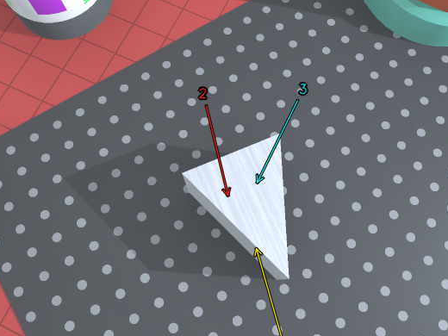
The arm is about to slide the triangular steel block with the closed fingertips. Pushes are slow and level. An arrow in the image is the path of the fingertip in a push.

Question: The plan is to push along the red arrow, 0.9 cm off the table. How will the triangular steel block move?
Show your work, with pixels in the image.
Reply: The push goes from [206, 105] to [227, 195].
In the image, it goes mostly down.
The center of mass is at [247, 201].
The push's line passes left of the center of mass.
Pushing down, left of the center of mass, turns it counterclockwise.
Answer: It slides, and turns counterclockwise by about 20° (seen from above).
